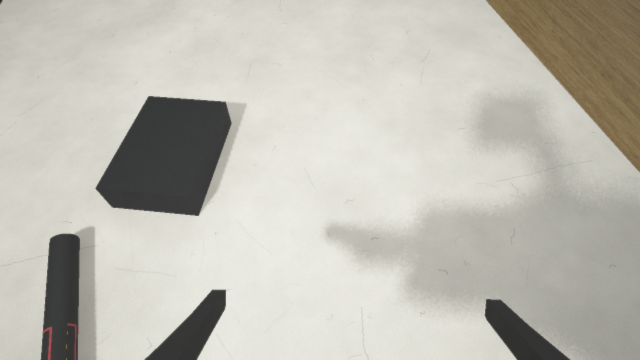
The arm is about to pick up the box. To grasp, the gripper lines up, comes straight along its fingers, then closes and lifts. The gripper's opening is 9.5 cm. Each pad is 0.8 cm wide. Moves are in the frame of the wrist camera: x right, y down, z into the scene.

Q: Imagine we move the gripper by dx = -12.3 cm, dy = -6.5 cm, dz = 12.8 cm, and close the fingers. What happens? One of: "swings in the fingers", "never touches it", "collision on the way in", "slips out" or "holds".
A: holds

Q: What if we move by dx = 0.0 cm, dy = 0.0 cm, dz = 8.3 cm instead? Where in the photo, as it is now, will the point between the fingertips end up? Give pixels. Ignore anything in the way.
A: (341, 255)
